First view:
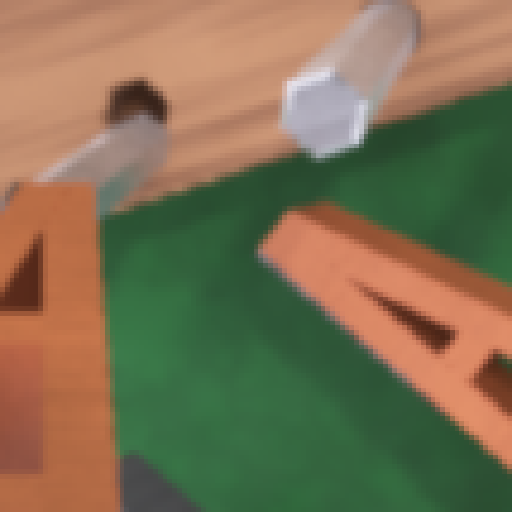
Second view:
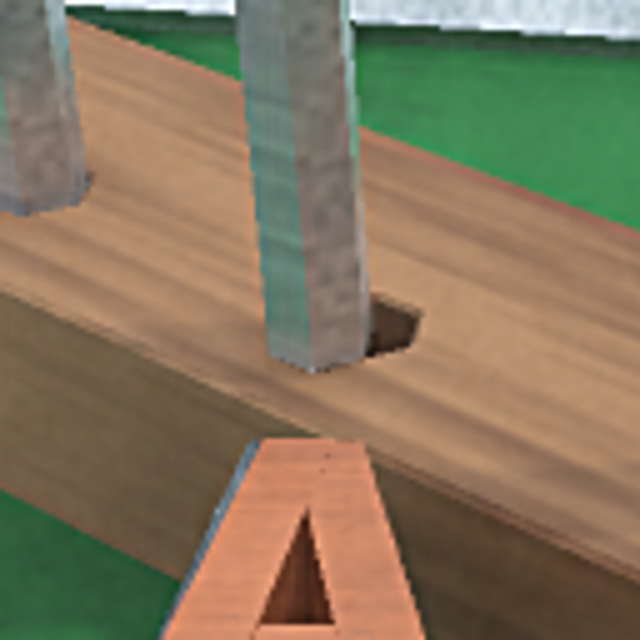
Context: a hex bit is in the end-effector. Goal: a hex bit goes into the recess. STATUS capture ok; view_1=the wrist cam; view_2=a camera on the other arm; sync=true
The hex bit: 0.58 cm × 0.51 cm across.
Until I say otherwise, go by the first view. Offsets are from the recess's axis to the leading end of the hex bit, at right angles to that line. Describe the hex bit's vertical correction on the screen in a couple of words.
Move it up
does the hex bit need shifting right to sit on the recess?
no
